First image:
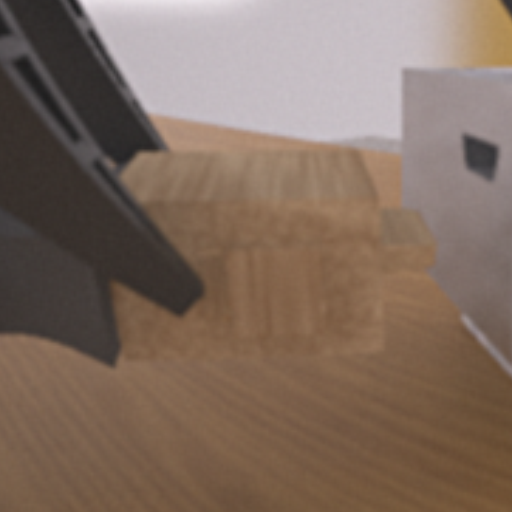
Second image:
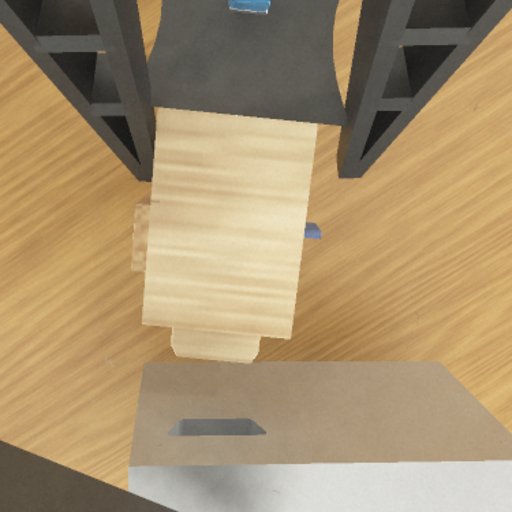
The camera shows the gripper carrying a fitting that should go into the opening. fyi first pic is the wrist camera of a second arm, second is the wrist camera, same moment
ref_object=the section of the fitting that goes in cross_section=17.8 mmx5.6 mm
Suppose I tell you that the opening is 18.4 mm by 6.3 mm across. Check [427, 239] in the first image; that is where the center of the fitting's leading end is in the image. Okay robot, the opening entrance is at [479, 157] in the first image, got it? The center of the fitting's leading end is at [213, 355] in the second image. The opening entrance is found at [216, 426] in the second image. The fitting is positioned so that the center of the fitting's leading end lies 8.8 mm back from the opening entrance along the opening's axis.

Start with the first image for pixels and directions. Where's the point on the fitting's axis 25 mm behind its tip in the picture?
[273, 246]

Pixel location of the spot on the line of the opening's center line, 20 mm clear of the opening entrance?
[358, 161]

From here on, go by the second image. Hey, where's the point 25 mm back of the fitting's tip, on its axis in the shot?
[225, 237]

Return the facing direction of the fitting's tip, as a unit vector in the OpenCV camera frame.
[-0.10, 0.97, 0.21]

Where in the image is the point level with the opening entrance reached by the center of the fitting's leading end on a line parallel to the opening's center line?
[212, 394]

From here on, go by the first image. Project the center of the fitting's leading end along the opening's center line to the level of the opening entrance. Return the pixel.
[478, 235]

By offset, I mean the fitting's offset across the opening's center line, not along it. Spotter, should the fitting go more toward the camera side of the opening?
Yes

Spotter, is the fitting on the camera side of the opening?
No

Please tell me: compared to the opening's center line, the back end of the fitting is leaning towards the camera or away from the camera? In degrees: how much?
4 degrees away

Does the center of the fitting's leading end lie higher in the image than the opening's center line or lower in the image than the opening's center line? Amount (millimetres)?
12.9 mm lower

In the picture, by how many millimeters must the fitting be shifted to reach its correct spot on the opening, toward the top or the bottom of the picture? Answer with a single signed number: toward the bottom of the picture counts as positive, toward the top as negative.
-12.9 mm

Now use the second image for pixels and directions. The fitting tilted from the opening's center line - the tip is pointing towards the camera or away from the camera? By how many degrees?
1 degree towards

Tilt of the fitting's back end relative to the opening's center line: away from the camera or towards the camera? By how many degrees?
1 degree away

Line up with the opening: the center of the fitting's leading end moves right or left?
Right

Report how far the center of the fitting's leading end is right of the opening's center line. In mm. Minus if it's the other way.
-0.9
